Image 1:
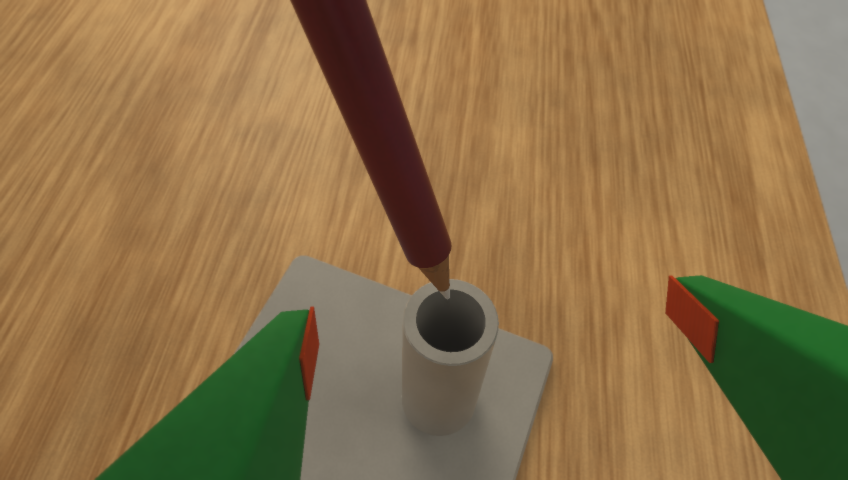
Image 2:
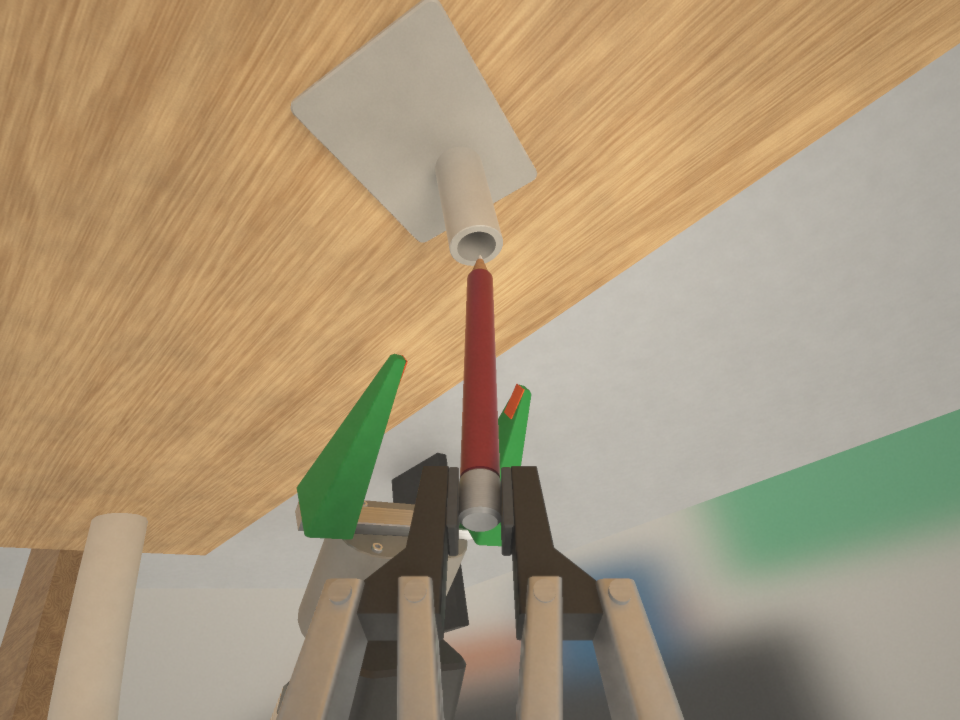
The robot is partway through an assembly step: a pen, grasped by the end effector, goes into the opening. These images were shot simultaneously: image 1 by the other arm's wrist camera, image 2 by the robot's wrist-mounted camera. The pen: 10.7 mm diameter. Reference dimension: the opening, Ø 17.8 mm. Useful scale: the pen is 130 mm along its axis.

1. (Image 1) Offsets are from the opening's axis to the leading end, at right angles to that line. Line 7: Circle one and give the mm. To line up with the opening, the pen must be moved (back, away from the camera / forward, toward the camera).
Forward, toward the camera, 1.7 mm
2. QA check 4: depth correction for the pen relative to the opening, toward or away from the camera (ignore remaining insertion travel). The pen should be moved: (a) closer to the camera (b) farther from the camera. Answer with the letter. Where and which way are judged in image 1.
a
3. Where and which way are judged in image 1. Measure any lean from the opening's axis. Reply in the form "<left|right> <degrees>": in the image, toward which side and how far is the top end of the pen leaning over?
left 17
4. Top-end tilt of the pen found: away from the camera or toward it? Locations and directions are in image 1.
The top end is tilted 4° away from the camera.
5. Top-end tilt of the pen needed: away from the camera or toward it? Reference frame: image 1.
The top end needs tilting 4° toward the camera.
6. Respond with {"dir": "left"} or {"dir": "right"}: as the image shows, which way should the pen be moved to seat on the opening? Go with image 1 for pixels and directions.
{"dir": "right"}
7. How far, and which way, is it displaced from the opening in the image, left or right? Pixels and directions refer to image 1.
1.5 mm left
